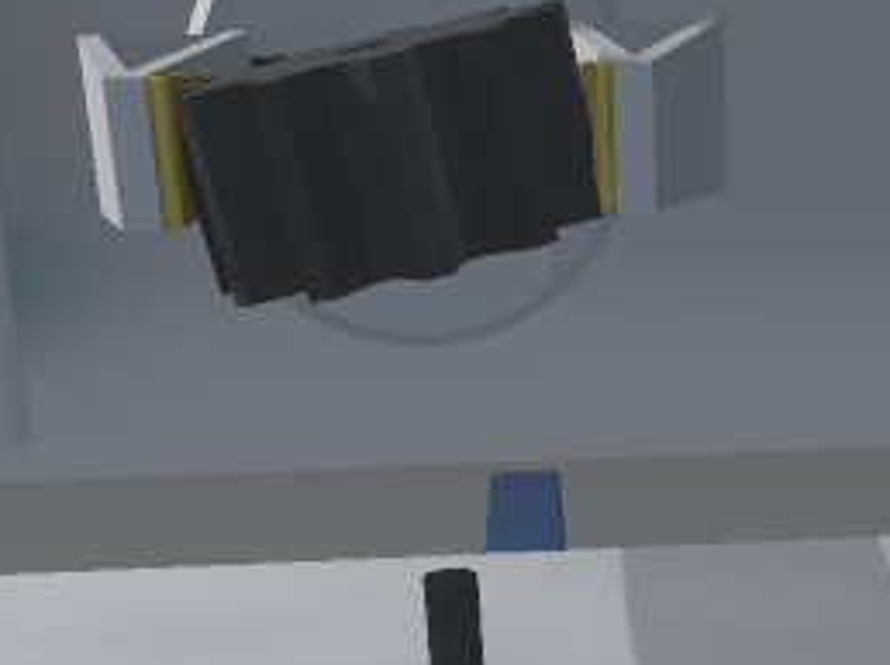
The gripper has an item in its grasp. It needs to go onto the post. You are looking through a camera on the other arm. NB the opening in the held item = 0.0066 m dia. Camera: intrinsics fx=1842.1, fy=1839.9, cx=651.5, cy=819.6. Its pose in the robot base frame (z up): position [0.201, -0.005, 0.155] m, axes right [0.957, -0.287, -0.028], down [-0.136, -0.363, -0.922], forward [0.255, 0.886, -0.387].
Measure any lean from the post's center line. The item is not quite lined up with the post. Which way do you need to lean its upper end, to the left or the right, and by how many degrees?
To the right, 10.5°

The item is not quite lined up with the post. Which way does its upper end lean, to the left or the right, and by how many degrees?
To the left, 10.5°

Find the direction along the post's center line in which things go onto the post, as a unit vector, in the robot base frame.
[0.00, 0.00, -1.00]

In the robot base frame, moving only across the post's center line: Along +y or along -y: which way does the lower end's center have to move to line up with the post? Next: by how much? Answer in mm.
4.1 mm -y

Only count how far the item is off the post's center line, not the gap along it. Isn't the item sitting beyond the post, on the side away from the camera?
Yes

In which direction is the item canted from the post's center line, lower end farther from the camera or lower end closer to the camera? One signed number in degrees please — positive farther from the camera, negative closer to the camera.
3.3

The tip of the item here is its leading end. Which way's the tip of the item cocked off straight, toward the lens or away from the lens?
Away

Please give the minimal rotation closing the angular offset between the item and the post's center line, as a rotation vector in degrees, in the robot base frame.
[-1, 11, 0]
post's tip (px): (450, 575)
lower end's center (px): (416, 249)
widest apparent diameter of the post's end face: 55 px
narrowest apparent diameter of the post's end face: 14 px
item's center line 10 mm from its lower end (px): (390, 148)
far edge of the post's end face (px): (449, 568)
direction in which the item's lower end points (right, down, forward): [0.20, 0.87, 0.45]
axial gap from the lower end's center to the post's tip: 33.6 mm
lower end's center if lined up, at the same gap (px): (426, 252)
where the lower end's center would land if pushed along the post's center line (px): (440, 566)
